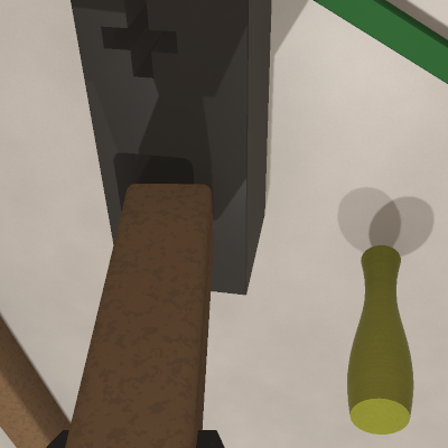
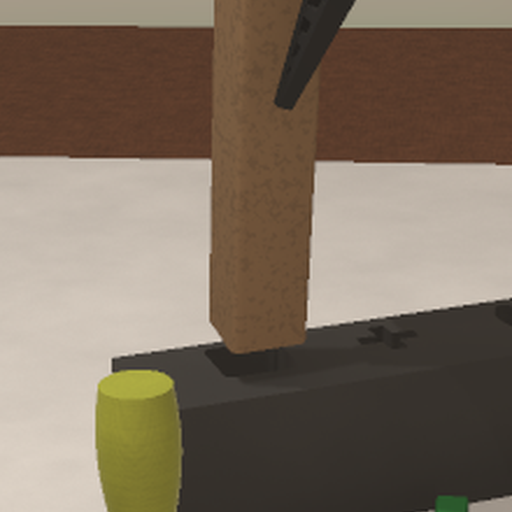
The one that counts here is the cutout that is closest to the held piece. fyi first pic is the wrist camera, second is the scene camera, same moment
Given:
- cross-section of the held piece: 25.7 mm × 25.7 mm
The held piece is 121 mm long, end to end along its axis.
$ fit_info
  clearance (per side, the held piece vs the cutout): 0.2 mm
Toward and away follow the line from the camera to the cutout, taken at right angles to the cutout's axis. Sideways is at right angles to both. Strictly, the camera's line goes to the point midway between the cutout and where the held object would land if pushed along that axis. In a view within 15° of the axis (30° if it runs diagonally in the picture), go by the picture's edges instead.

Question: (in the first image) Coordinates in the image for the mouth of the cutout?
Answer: [155, 190]
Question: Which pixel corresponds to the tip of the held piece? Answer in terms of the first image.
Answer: [171, 218]
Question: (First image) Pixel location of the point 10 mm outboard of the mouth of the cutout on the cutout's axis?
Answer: [147, 207]
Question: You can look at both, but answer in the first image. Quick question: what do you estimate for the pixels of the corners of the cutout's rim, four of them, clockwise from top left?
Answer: [111, 151], [192, 158], [196, 226], [122, 219]
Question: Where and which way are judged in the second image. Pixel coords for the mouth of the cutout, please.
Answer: [251, 358]
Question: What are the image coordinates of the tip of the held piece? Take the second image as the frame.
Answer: [256, 329]
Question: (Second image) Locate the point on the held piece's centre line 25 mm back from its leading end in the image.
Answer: [259, 259]
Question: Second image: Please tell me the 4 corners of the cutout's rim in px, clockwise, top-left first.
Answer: [201, 350], [274, 339], [302, 366], [226, 378]
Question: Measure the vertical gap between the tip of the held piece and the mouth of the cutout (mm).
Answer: 13
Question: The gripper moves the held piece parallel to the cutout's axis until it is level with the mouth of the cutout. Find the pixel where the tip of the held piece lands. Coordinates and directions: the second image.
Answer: [257, 367]
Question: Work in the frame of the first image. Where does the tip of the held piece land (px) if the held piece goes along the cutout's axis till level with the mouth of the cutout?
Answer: [181, 194]
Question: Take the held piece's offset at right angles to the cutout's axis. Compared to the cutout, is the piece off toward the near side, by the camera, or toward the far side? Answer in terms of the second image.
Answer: Toward the near side, 8 mm.
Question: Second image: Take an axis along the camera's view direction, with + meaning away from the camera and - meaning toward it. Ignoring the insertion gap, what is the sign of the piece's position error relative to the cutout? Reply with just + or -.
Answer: -
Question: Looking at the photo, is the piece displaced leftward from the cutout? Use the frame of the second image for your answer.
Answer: No
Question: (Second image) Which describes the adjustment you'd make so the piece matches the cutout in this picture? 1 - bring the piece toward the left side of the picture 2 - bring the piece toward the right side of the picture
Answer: 1
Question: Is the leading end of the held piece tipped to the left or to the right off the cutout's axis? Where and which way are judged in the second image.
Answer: Left
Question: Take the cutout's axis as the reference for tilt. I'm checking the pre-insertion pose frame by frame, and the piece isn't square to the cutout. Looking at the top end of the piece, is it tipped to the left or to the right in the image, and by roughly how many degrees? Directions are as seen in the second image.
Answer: To the right, about 3°
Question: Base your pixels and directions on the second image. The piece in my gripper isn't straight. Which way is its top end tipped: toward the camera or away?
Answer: Toward the camera.
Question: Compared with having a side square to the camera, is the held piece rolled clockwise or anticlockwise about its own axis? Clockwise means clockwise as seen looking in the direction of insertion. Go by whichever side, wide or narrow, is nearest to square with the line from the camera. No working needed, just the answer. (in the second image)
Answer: Anticlockwise
